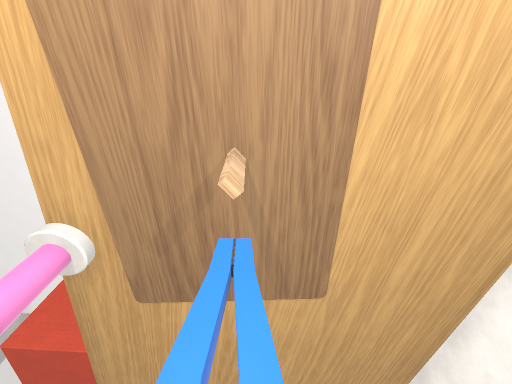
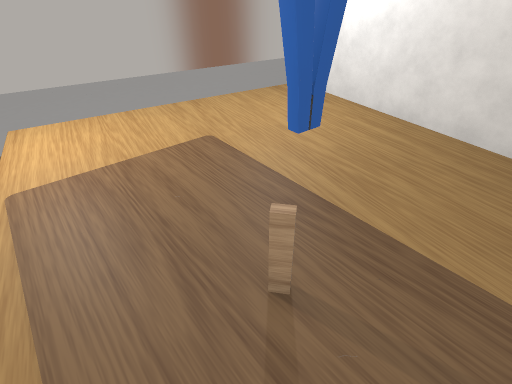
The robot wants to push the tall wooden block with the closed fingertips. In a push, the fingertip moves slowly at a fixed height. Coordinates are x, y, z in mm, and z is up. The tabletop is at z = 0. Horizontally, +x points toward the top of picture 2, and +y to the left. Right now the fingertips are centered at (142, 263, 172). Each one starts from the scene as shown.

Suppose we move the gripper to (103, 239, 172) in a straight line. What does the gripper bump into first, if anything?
Nothing

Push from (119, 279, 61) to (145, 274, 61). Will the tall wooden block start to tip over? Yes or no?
Yes
